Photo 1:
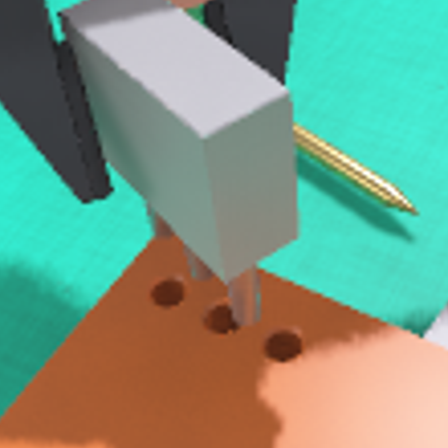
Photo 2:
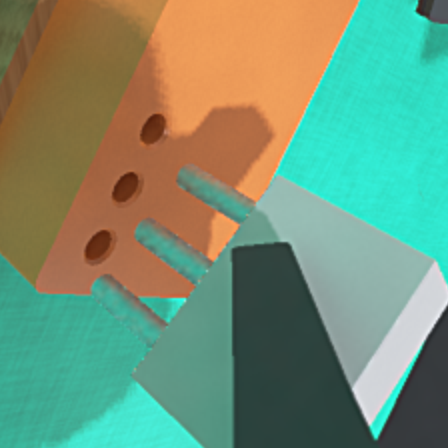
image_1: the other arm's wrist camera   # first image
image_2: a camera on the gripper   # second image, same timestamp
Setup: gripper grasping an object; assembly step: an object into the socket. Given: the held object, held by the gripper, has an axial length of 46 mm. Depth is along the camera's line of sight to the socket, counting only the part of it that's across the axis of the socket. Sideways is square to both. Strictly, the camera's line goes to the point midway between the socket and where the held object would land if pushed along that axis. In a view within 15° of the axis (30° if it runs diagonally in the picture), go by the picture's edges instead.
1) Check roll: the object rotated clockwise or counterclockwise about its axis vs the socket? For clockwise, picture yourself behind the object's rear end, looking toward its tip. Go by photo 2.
Clockwise
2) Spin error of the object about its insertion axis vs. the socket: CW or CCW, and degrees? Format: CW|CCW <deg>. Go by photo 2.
CW 21
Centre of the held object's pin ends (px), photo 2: [144, 229]
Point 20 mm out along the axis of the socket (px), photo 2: [205, 244]
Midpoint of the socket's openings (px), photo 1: [223, 316]
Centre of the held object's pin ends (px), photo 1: [204, 269]
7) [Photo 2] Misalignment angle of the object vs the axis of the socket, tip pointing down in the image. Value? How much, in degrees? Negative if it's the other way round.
1
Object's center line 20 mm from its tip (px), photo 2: [228, 290]
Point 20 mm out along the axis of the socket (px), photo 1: [206, 239]
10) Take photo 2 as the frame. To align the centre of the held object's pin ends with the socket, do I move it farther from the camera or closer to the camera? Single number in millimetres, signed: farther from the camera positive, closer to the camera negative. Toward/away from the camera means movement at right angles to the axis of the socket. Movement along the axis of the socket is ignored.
0.6
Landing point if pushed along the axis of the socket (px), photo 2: [113, 206]
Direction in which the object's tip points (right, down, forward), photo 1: [0.03, 0.58, 0.81]
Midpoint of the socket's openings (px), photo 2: [128, 189]
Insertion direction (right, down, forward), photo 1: [0.06, 0.57, 0.82]
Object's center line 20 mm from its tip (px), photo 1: [188, 183]
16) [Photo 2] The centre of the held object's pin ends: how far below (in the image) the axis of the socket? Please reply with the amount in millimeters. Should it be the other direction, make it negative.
4.0
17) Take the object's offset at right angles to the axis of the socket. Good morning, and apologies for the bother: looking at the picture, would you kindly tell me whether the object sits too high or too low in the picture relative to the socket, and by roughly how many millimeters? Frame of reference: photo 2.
Too low, by 4.0 mm
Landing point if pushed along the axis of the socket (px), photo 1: [211, 301]
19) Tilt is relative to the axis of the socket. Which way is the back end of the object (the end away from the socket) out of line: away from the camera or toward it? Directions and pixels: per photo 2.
Toward it
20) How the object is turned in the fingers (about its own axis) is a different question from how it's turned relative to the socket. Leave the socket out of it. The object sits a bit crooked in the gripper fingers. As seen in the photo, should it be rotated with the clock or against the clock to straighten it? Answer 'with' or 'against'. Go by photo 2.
with
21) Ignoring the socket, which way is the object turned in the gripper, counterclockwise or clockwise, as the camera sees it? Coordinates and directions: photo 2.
It's turned counterclockwise in the gripper.
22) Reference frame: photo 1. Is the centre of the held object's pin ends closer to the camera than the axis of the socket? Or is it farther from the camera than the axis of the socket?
Farther
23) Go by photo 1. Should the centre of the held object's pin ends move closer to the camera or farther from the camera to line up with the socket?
Closer
